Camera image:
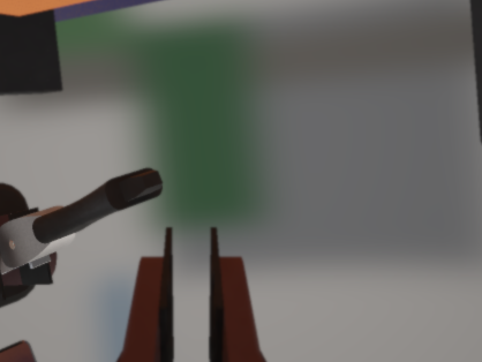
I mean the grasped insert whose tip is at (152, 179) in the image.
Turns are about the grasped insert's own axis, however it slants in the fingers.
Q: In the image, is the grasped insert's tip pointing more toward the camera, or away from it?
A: toward
